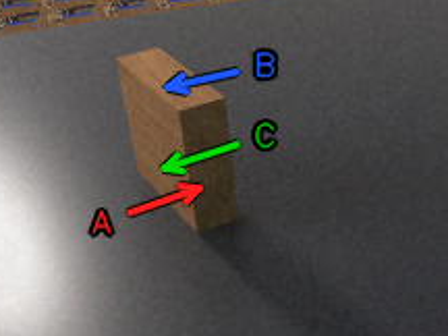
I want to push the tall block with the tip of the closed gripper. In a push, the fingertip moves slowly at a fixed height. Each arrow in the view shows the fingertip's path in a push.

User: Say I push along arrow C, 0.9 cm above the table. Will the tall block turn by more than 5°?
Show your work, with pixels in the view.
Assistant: The push goes from [236, 144] to [164, 168].
In the view, it goes mostly left.
The center of mass is at [177, 138]. Projected to the push's height, it's at [183, 178].
The push's line passes above the center of mass.
Pushing left, above the center of mass, turns it counterclockwise.
Answer: Yes.
